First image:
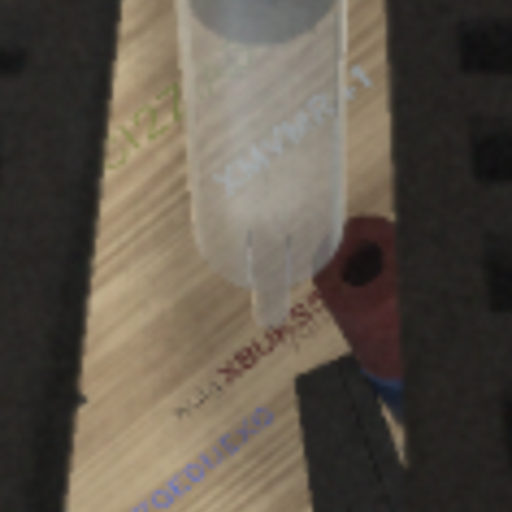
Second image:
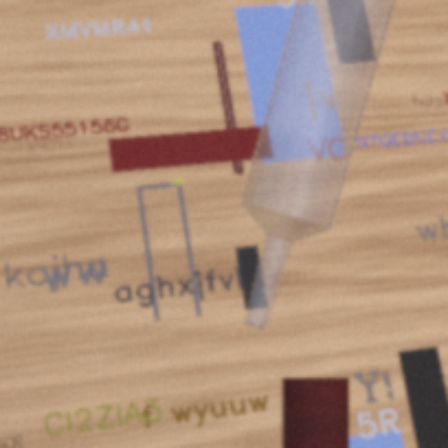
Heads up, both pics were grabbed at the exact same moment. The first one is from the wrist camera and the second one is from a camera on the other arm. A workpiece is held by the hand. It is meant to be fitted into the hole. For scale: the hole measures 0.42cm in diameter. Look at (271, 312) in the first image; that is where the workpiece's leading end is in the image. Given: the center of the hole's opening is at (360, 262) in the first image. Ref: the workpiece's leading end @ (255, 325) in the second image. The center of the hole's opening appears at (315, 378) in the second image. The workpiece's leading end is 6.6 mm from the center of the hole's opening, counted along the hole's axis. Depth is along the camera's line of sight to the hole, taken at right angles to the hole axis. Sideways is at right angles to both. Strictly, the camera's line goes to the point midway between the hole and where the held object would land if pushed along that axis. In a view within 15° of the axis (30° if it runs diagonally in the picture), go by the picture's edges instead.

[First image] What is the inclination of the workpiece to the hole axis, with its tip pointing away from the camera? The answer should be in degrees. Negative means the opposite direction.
8
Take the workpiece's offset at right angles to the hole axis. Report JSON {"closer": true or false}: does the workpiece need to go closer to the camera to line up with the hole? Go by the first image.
{"closer": false}
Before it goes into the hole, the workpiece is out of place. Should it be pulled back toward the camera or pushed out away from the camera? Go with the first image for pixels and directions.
Pushed out
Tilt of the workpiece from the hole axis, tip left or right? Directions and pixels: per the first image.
left
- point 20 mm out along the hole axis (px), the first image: (291, 137)
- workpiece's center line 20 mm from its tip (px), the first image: (267, 178)
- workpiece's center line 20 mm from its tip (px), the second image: (298, 172)
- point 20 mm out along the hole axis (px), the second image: (315, 224)
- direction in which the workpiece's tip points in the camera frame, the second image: [-0.27, 0.96, 0.04]
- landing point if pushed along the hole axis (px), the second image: (254, 378)
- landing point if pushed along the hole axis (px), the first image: (294, 350)
